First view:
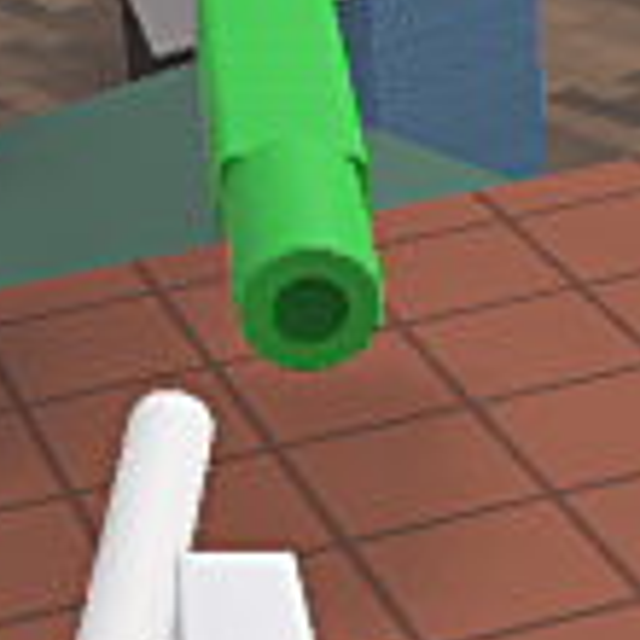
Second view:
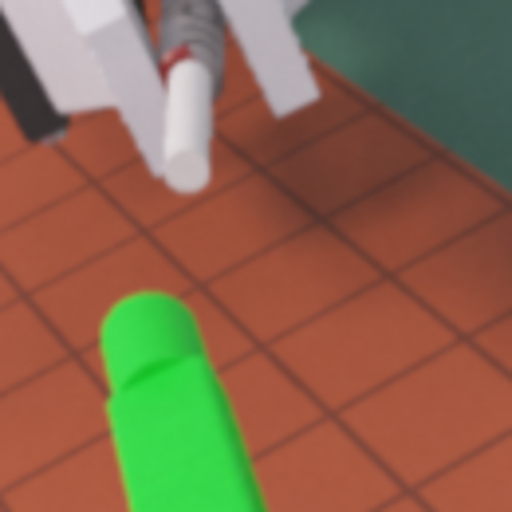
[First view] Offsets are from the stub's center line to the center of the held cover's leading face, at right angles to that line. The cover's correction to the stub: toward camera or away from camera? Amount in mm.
Toward camera, 5 mm.
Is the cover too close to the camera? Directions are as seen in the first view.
No.
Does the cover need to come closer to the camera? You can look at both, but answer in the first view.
Yes.
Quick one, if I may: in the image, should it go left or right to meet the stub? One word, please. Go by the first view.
left
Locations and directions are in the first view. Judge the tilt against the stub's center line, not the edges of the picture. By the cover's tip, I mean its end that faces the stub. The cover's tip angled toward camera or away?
toward
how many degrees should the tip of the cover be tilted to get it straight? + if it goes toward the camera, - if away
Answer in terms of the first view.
-2°
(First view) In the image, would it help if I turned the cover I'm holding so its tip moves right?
No
